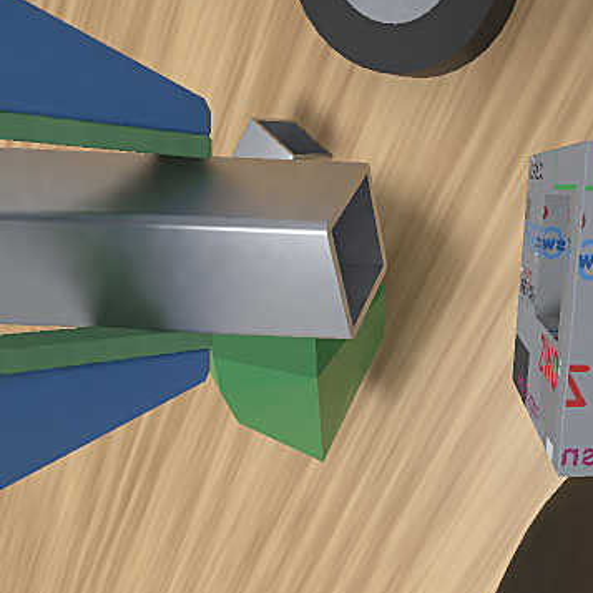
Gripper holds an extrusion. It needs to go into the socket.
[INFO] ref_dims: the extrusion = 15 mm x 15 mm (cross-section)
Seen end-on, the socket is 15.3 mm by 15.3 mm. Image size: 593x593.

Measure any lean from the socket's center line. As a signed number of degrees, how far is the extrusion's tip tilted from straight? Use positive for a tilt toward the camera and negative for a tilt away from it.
+15°
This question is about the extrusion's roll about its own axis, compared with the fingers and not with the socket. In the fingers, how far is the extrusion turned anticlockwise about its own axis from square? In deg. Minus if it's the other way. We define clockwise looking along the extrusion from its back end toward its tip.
-28
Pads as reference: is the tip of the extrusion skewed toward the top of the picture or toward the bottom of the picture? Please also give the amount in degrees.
up, 3°
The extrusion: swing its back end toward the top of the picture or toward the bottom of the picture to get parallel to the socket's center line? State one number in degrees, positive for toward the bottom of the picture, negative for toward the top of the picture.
-2
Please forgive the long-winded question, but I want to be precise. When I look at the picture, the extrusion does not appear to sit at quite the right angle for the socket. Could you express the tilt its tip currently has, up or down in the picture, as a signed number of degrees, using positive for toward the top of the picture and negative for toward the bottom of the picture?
+2°
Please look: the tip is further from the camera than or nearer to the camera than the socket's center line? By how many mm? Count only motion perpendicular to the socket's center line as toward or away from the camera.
further, 4.3 mm
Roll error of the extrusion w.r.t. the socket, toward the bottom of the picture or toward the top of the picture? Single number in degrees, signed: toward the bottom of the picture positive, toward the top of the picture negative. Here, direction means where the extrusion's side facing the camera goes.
28
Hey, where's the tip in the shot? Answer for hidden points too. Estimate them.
[360, 249]
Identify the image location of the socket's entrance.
[550, 262]
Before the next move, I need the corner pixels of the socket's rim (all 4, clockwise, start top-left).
[545, 194], [570, 196], [557, 342], [535, 316]
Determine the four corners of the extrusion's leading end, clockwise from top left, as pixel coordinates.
[368, 159], [387, 267], [352, 343], [324, 225]
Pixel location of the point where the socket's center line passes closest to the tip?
[357, 248]
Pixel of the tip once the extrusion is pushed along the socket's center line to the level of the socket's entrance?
[544, 262]
